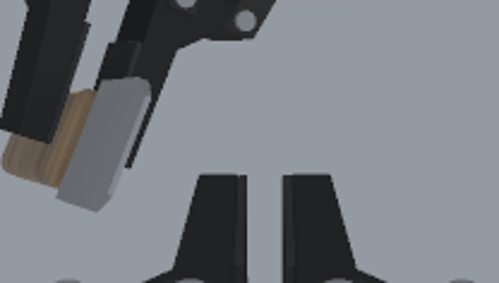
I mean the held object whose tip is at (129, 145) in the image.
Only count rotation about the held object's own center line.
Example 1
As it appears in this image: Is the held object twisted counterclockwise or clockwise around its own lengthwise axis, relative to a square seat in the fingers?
clockwise
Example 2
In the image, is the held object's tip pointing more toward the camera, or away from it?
toward
